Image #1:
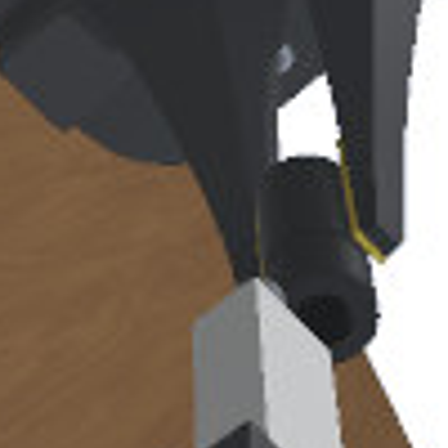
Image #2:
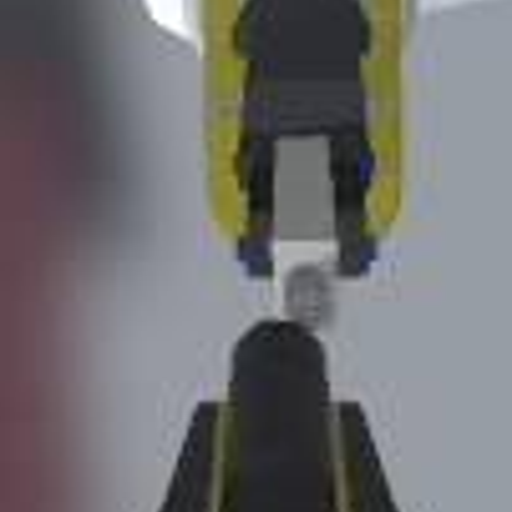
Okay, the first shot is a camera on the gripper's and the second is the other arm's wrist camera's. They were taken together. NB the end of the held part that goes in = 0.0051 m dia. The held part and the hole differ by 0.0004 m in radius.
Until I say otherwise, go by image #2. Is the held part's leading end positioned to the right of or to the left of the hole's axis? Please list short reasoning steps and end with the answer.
Tip at (305, 311), hole at (278, 364)
Gap along the axis ≈ 0.2 mm
Pushed straight in, it lands at (305, 311)
Its miss has a component of 28.3 px to the right
Scale that way ≈ 8.98 px/mm
Offset = 28.3 / 8.98 = 3.2 mm
Final answer: right
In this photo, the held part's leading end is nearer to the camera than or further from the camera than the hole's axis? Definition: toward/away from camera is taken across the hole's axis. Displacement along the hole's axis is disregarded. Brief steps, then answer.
Image #2: tip at (305, 311), hole at (278, 364)
Image #1: tip at (258, 301), hole at (323, 320)
Let g be the gap along the axis, d the offset away from image #2's camera, and s the offset to the right in image #2
s ≈ 3.1 mm
In image #2 it looks 5.3 mm out along the axis: 0.46 g - 0.89 d + 0.02 s = 5.3
In image #1 it looks -2.7 mm out along the axis: 0.52 g + 0.72 d + 0.46 s = -2.7
Solving: g = 0.1 mm, d = -5.8 mm
Final answer: nearer
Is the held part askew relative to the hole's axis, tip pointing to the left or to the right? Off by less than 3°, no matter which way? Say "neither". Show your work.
Tip at (305, 311)
50 mm back along its center line: (302, 156)
If it were straight, that would be at (298, 155)
The difference has a component of 3.5 px to the right
At about 6.54 px/mm, that's 3.5 / 6.54 = 0.5 mm
Its tail end leans asin(0.5 / 50) = 1° that way, so its tip points to the left
Final answer: neither
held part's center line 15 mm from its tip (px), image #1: (265, 389)
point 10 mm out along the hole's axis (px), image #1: (331, 377)
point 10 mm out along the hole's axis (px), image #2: (278, 320)
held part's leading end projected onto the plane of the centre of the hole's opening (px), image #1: (258, 299)
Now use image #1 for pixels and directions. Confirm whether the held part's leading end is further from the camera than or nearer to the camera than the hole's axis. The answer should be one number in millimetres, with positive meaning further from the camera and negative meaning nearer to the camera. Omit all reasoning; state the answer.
-3.1
